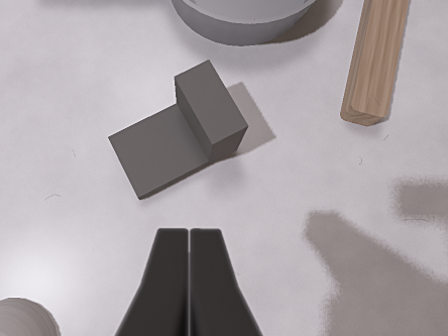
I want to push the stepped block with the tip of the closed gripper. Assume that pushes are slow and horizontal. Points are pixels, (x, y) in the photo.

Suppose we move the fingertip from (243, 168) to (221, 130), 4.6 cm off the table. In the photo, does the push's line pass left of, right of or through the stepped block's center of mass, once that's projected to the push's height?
Right of it

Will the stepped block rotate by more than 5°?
Yes
